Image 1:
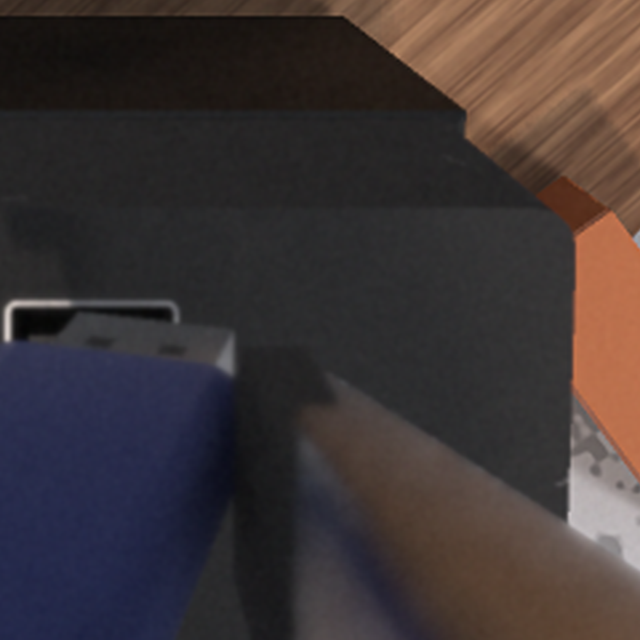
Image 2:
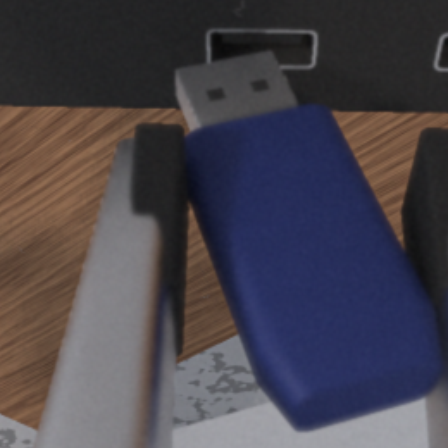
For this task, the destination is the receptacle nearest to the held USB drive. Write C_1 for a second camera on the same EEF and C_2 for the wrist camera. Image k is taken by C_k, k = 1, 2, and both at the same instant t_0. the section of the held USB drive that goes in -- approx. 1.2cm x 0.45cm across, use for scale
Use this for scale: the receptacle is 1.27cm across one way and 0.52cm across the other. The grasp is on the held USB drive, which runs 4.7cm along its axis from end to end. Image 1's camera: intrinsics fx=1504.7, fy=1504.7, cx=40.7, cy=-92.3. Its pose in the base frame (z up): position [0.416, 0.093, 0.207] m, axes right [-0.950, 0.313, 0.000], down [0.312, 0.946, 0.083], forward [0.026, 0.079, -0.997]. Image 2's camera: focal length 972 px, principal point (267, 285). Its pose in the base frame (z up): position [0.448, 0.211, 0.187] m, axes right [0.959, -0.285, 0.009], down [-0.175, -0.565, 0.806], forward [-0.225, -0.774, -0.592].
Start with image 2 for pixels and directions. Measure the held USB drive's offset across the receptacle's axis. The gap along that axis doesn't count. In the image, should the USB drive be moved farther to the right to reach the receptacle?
Yes

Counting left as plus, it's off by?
4.6 mm

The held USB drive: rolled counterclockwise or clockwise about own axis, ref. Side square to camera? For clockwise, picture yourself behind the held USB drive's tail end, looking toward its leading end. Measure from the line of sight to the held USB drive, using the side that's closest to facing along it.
clockwise

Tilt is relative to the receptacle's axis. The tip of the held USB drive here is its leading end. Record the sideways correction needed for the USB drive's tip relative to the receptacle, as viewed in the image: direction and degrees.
Right, 18°

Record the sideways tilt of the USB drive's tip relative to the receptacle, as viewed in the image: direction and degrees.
Left, 18°
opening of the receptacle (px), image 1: (91, 337)
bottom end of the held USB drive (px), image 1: (154, 348)
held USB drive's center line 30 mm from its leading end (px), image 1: (28, 539)
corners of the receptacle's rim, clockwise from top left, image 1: (9, 304), (174, 304), (173, 369), (9, 369)
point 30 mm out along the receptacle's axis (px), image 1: (109, 529)
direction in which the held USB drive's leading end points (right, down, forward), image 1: [0.31, -0.08, 0.95]
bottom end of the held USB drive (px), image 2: (223, 72)
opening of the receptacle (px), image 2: (261, 48)
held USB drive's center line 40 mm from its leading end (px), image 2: (342, 340)
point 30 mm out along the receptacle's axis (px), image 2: (263, 240)
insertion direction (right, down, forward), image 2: [-0.01, -0.81, 0.59]
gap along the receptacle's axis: 3.8 mm
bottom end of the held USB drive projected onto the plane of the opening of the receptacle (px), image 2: (224, 51)
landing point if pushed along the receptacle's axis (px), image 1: (150, 330)

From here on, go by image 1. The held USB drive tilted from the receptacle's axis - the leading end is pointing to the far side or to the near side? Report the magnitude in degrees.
far side, 3°

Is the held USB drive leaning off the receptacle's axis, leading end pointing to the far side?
yes
